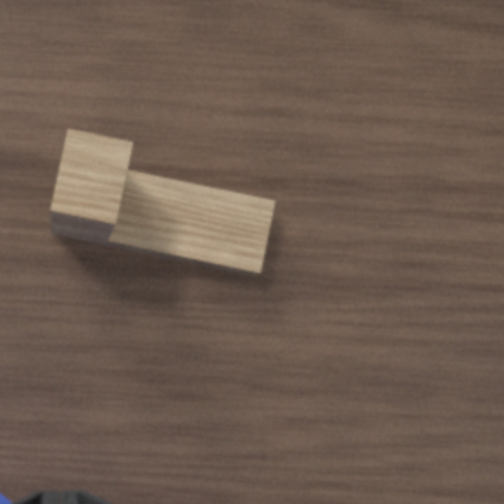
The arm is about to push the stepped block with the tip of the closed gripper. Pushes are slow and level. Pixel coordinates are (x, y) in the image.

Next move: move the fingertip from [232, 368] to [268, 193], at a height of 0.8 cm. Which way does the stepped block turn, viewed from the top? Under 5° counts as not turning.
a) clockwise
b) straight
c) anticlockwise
c
